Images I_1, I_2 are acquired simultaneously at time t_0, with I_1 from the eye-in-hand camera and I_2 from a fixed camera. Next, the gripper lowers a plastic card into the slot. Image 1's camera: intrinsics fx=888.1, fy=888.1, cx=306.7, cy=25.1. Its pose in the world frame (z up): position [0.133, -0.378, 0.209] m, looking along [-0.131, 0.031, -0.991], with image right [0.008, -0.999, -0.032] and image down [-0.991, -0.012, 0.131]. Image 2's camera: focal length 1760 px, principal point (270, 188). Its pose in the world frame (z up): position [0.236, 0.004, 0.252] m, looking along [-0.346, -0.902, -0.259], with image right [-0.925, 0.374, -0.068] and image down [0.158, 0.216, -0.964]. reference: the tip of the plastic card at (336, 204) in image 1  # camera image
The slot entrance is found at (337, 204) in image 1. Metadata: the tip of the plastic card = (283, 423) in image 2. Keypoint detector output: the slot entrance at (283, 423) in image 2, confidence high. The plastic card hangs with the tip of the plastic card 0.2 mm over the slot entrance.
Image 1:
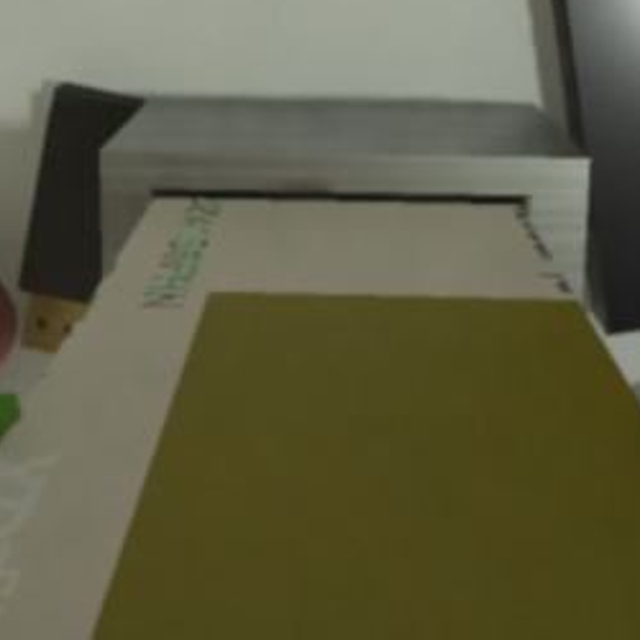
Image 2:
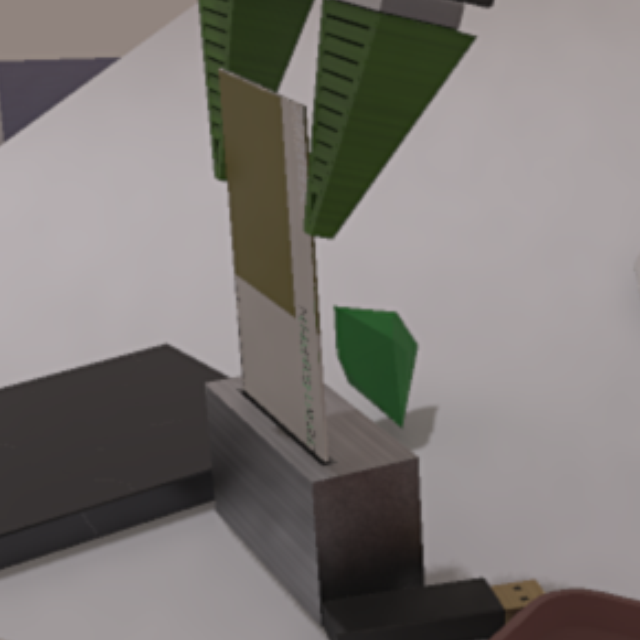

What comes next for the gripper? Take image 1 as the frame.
It's lined up and straight, so push it straight in.

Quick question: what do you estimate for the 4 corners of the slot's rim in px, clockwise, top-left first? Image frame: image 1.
(150, 192), (526, 199), (525, 215), (151, 208)

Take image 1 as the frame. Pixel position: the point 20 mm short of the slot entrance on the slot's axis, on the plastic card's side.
(337, 256)

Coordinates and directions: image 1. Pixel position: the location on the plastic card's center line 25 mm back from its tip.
(335, 272)

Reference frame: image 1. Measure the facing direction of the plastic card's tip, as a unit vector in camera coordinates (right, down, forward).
[0.04, -0.13, 0.99]

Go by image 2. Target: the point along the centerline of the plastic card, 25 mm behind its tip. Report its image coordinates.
(276, 328)

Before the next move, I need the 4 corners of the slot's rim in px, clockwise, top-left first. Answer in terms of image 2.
(238, 389), (247, 387), (333, 462), (323, 464)

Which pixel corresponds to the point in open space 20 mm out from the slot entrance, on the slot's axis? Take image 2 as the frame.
(278, 348)

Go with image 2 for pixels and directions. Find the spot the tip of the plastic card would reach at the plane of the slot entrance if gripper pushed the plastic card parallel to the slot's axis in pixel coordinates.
(283, 424)

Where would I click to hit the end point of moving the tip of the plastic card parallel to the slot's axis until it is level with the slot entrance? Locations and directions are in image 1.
(336, 203)
